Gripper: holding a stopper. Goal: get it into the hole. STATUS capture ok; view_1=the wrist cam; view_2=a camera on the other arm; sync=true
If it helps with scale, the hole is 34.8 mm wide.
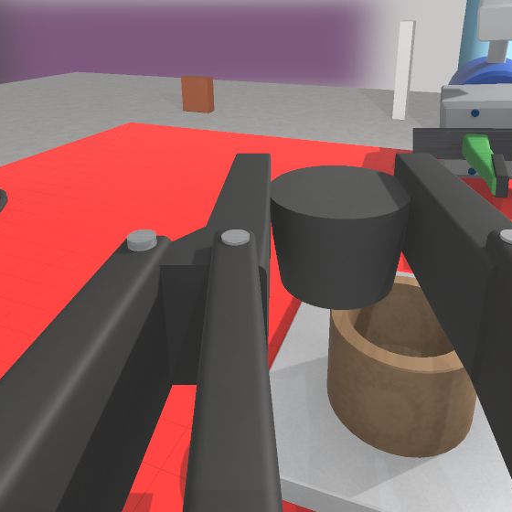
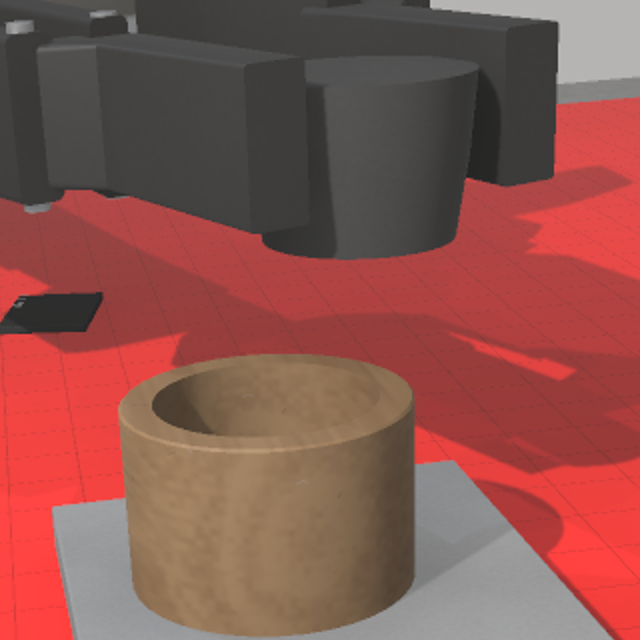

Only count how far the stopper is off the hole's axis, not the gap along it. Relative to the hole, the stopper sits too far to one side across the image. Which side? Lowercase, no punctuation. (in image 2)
right

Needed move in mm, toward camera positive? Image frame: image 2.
19.1 mm

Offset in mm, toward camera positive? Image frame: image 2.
-19.1 mm

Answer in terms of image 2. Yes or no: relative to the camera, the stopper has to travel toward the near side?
Yes
